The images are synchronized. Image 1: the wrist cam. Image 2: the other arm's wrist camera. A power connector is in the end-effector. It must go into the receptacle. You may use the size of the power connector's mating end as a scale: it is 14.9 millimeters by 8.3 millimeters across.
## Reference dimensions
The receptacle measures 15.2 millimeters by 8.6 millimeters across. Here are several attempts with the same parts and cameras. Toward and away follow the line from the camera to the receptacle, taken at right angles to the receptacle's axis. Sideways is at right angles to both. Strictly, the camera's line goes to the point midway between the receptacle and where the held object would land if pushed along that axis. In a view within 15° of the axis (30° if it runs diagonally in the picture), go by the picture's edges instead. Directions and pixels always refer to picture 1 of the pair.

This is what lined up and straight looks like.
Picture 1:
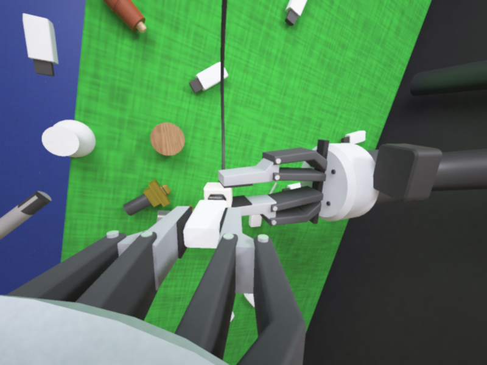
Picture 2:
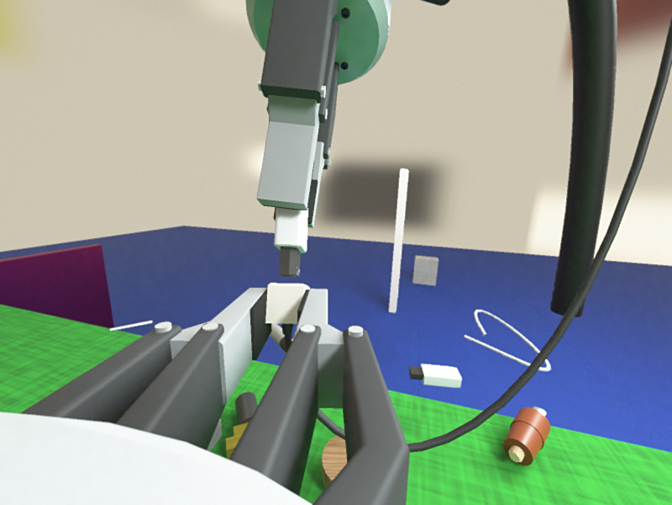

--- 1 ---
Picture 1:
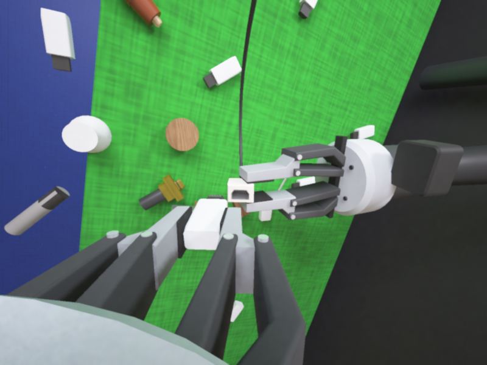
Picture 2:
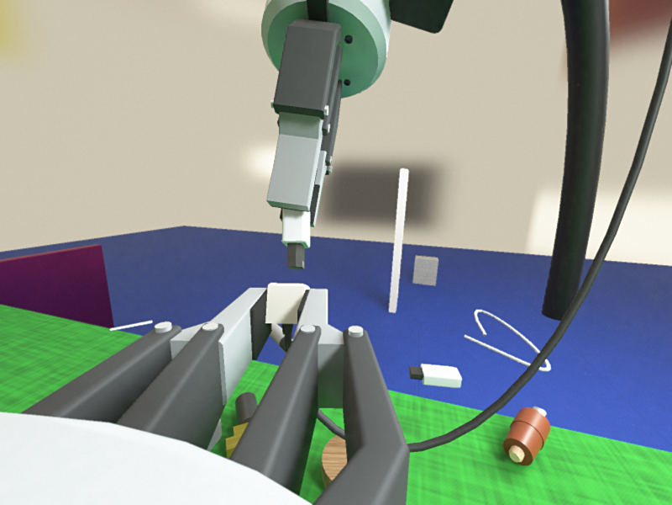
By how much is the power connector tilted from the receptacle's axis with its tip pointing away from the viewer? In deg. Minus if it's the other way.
-2
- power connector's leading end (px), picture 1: [215, 199]

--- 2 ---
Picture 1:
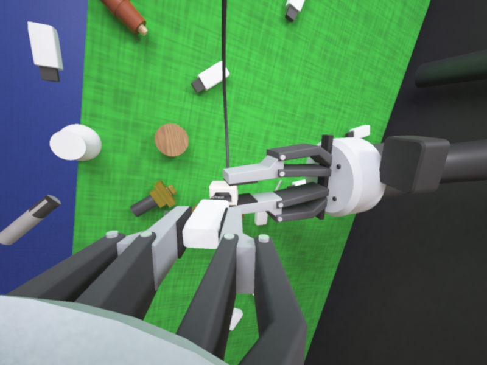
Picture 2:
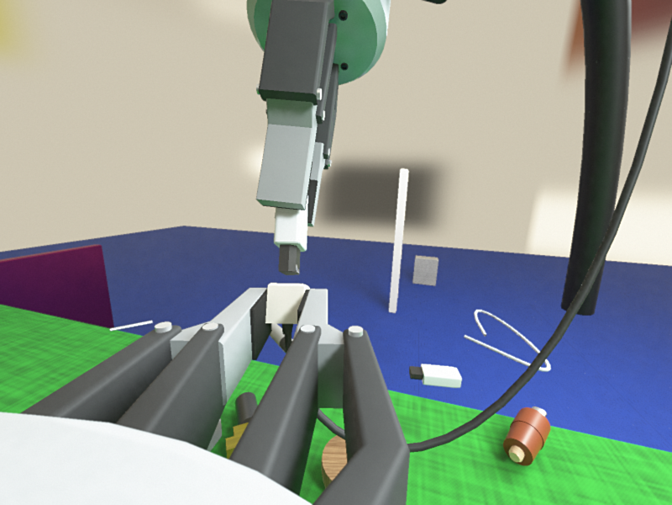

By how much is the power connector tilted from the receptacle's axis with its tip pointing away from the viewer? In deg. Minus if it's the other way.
-1
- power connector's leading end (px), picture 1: [218, 200]
